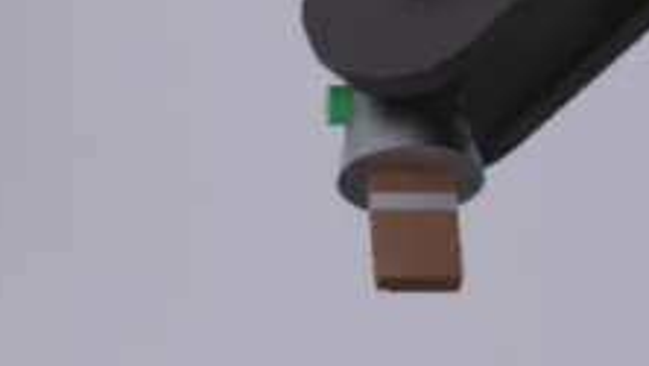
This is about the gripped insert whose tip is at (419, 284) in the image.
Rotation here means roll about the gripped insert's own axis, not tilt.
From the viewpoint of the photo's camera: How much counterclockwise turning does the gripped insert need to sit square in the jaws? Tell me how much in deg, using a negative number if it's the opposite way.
22

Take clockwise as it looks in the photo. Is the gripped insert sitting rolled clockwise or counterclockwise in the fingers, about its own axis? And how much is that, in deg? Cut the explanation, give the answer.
Clockwise, 22°

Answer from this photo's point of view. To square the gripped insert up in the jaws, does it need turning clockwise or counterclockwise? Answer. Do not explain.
Counterclockwise
